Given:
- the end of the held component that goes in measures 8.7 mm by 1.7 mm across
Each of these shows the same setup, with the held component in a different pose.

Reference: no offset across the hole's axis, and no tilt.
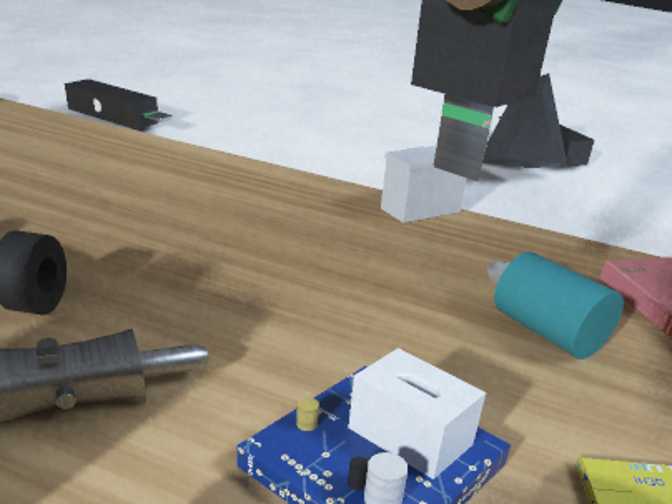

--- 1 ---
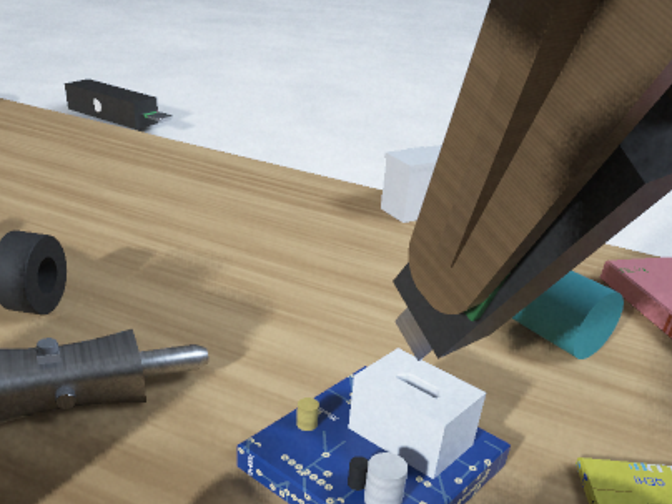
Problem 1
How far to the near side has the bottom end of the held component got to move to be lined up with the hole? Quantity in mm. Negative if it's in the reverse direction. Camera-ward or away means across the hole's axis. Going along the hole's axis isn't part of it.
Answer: -5.6
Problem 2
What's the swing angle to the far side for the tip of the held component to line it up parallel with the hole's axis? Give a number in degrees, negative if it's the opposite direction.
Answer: -28
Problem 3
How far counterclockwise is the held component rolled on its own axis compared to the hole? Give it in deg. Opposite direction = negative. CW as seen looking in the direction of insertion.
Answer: -12
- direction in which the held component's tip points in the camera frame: [-0.33, 0.34, 0.88]
